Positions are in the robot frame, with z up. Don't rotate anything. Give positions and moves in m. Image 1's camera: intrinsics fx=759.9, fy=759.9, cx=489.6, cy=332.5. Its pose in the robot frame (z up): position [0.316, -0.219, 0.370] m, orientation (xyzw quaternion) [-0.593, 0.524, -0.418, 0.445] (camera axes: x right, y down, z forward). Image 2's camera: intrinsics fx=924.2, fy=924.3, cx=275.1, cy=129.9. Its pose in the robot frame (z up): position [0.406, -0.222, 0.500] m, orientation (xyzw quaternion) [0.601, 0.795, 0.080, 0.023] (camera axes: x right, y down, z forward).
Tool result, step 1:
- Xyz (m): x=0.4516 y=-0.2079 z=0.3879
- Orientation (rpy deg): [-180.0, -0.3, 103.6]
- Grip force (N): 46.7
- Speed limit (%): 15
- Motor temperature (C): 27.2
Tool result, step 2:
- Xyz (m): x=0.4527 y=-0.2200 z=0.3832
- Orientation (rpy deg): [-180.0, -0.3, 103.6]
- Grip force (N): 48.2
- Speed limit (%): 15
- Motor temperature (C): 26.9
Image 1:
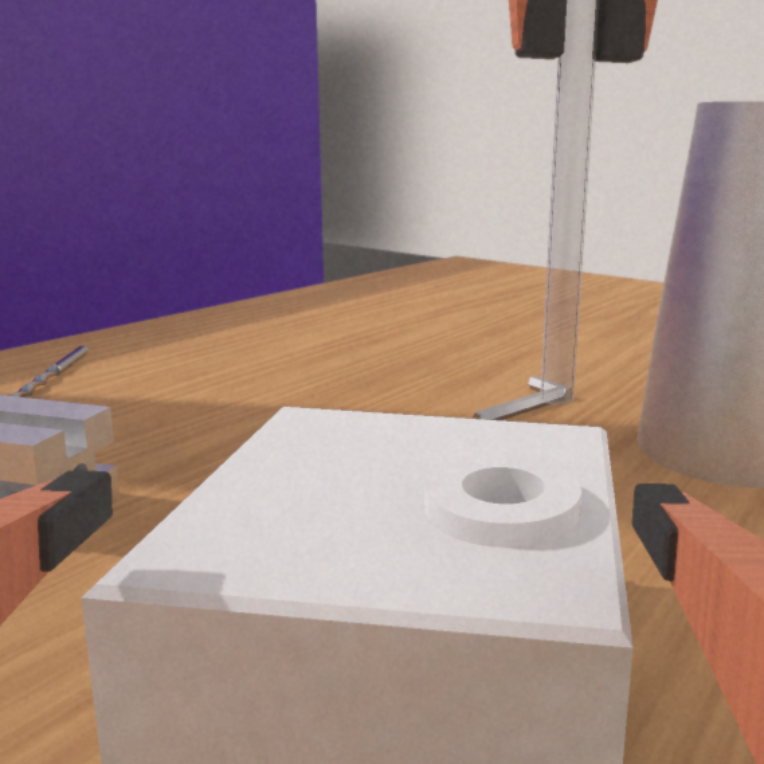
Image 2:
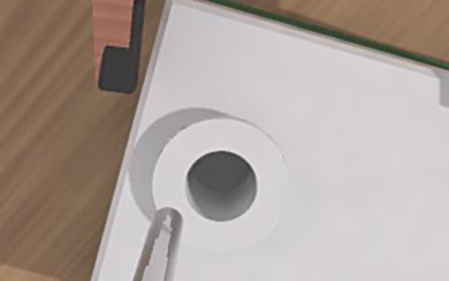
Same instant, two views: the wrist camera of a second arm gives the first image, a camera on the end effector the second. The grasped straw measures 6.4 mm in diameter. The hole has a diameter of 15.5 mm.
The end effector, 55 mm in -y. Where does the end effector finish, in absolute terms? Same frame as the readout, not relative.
x=0.4527 y=-0.2750 z=0.3832

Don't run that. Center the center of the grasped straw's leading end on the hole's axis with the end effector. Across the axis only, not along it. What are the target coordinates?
x=0.4460 y=-0.2109 z=0.3832
